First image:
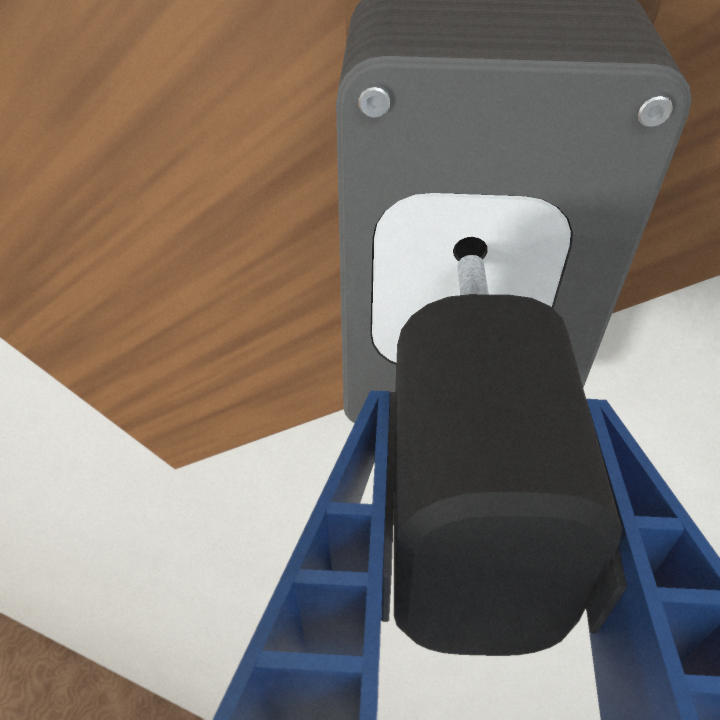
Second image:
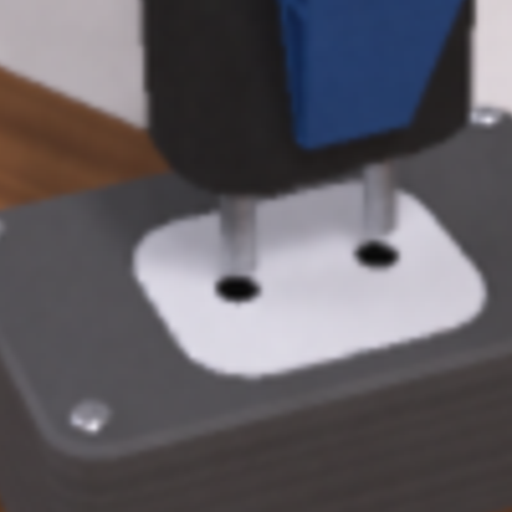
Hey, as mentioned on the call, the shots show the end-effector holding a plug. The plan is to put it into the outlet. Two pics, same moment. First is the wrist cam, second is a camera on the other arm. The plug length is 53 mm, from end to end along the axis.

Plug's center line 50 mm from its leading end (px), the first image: (495, 577)
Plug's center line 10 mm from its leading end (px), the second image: (310, 182)
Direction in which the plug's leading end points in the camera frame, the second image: [0.05, 0.84, 0.54]
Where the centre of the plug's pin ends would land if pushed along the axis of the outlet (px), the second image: (309, 271)
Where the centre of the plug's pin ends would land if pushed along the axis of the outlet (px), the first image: (463, 295)
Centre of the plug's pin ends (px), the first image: (464, 308)
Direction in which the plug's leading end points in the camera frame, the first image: [0.03, -0.71, 0.70]
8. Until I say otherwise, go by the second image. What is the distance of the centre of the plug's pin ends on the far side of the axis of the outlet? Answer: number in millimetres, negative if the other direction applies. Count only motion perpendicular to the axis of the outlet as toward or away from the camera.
0
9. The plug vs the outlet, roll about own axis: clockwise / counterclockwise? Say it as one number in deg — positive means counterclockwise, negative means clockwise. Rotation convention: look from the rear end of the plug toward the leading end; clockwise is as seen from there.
0.8
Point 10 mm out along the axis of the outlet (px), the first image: (466, 333)
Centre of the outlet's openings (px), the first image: (463, 294)
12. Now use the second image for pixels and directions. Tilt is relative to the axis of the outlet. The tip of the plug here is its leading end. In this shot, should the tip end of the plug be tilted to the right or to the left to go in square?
It should be tilted to the left.
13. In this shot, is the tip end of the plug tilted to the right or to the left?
It's tilted to the right.
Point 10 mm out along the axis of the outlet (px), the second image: (311, 206)
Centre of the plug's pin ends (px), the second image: (310, 248)
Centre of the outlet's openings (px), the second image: (307, 271)
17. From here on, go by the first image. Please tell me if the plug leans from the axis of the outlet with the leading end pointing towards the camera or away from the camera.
Away
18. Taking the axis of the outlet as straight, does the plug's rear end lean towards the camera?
Yes
